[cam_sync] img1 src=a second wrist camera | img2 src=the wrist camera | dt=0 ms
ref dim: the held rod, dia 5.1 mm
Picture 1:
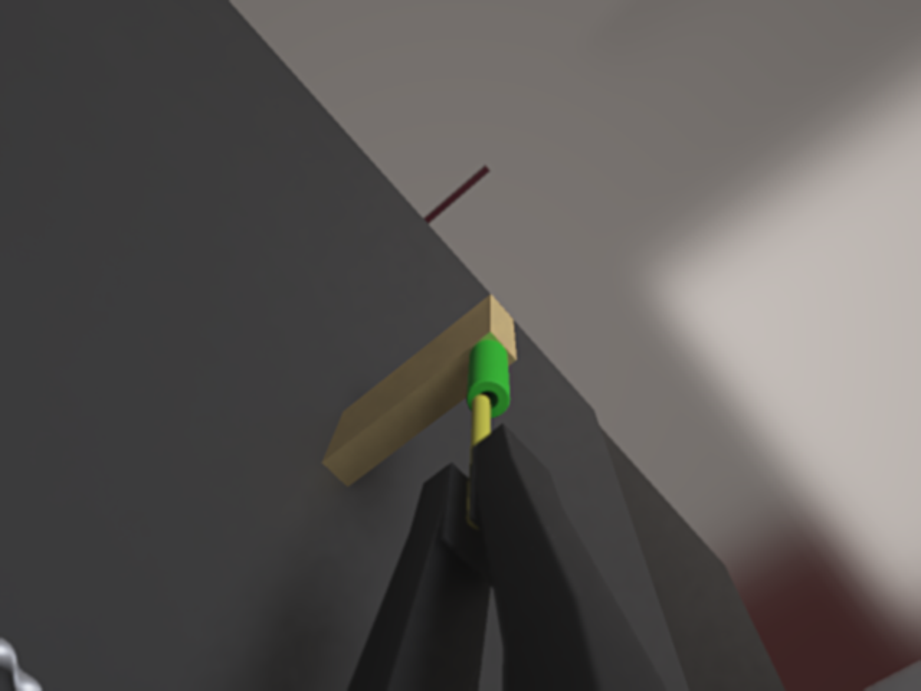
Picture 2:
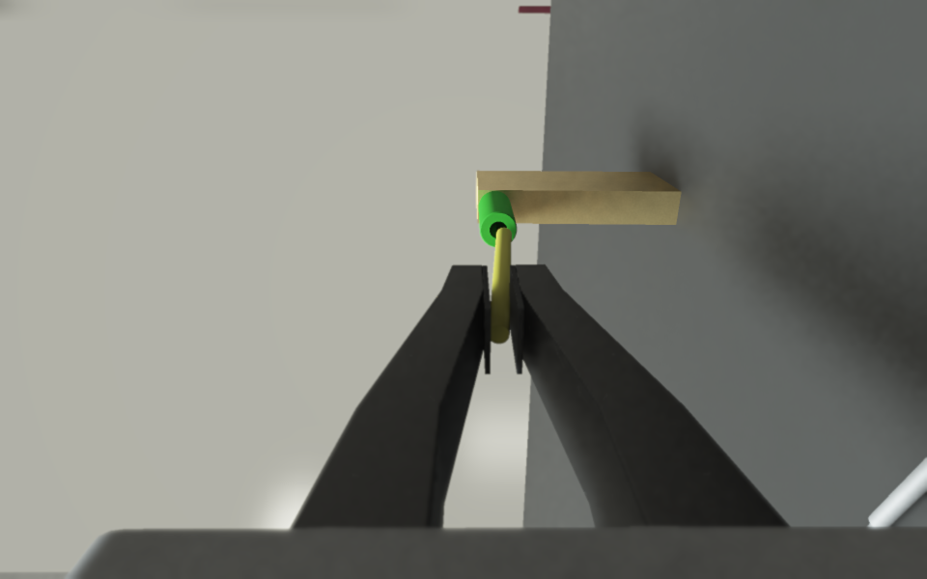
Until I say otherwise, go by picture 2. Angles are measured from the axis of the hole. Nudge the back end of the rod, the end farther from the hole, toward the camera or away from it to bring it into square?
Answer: Toward the camera
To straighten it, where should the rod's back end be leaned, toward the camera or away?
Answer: It should be leaned toward the camera.
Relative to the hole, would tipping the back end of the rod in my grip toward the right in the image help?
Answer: Yes
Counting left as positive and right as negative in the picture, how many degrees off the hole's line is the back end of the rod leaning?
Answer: 5°
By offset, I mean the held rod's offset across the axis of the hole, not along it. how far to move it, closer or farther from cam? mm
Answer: closer, 1.4 mm
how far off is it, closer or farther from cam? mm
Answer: farther, 1.4 mm
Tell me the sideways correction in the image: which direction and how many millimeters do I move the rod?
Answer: Left, 1.6 mm
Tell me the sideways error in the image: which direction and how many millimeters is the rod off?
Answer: Right, 1.6 mm
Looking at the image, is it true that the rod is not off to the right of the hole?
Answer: No
